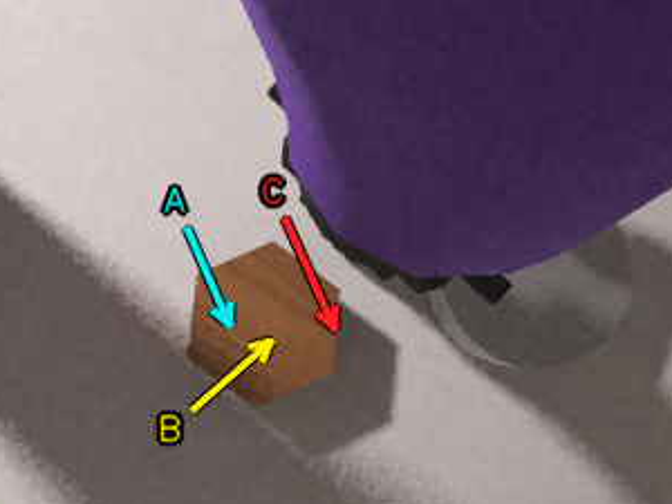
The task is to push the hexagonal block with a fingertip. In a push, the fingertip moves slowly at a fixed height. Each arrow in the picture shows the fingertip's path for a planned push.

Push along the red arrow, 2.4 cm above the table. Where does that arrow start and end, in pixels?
From (285, 219) to (334, 327)

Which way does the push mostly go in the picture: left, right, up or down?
down

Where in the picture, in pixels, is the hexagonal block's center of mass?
(263, 324)

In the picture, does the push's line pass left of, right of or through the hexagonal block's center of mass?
Right of it

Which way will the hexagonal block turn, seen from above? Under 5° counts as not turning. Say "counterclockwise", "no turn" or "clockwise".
clockwise
